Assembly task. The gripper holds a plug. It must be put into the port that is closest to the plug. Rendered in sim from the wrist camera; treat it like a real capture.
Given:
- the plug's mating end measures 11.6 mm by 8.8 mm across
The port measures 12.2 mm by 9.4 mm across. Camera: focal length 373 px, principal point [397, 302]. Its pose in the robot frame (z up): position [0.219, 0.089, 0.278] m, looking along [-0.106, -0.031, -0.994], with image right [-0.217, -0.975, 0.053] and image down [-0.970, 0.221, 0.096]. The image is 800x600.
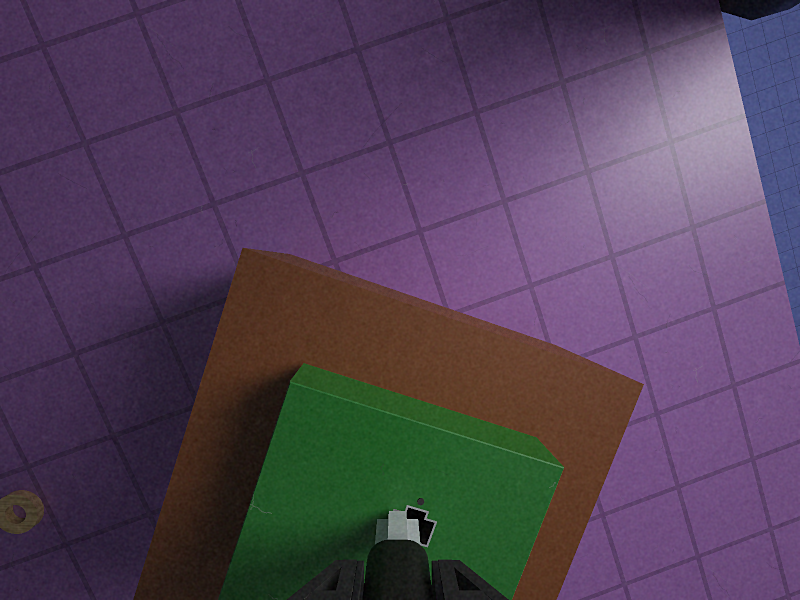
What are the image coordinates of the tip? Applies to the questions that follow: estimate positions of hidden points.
[397, 529]

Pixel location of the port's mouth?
[410, 528]

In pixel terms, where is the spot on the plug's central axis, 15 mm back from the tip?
[397, 567]

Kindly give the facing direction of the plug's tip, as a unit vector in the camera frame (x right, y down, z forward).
[0.00, 0.00, 1.00]

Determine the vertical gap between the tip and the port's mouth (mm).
0.8

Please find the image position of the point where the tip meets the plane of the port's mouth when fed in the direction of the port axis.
[397, 528]

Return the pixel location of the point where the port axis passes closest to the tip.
[410, 530]

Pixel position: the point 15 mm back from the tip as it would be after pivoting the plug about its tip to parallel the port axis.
[400, 573]

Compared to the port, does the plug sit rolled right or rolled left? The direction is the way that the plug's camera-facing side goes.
Left

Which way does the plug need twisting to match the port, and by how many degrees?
Clockwise, 19°

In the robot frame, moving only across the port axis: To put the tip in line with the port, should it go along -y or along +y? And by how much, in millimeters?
3.7 mm -y

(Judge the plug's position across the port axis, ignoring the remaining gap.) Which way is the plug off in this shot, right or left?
It's off to the left.

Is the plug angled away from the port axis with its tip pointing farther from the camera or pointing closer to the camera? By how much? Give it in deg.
6° farther

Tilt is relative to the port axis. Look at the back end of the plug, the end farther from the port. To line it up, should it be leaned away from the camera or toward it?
Away

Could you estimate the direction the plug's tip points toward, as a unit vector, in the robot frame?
[-0.11, -0.03, -0.99]

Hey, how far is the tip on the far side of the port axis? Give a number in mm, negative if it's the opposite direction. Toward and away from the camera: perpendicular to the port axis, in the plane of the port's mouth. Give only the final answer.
-0.5

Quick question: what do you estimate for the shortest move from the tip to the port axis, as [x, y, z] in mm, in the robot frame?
[-1.0, -3.7, 0.0]
